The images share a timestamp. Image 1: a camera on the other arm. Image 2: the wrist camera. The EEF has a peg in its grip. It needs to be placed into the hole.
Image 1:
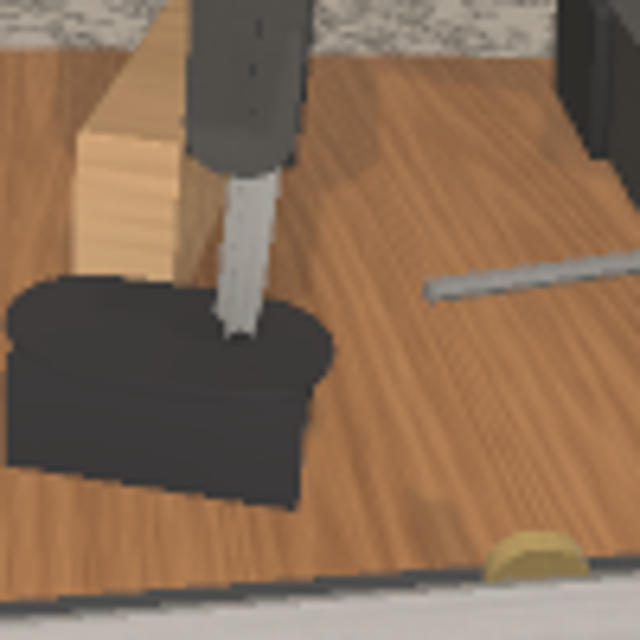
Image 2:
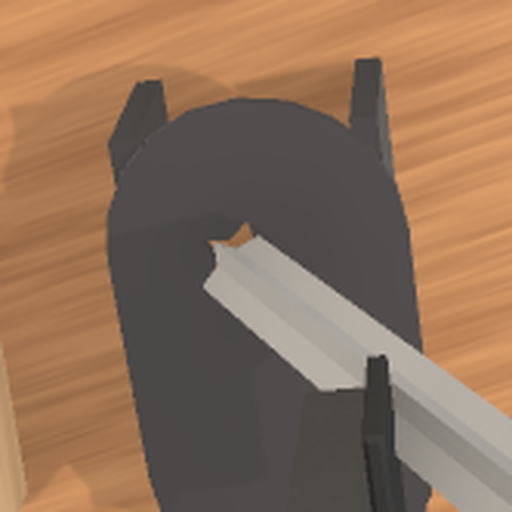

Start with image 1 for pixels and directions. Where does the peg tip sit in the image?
[238, 319]

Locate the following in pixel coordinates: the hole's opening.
[237, 332]

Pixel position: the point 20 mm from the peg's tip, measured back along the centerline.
[246, 249]

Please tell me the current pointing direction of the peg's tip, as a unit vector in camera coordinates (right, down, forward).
[-0.02, 0.73, 0.68]

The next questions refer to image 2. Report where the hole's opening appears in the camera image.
[239, 259]

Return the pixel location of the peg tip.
[237, 269]

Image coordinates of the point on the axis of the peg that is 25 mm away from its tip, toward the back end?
[321, 336]

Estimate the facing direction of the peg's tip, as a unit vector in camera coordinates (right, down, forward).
[-0.40, -0.30, 0.87]

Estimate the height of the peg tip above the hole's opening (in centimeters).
0.3

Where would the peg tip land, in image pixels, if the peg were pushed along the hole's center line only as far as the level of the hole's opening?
[240, 260]

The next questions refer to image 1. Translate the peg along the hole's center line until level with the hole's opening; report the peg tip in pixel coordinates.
[237, 332]

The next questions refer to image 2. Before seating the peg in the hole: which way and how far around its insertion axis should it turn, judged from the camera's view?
counterclockwise 24°

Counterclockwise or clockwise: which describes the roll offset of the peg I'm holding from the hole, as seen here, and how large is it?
Clockwise, 24°.

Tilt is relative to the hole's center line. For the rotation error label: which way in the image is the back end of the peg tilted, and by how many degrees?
Right, 21°

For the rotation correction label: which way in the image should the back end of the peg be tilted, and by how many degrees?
Left, 21°

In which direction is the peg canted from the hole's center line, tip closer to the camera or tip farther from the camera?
farther

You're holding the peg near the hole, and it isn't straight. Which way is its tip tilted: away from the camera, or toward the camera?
away
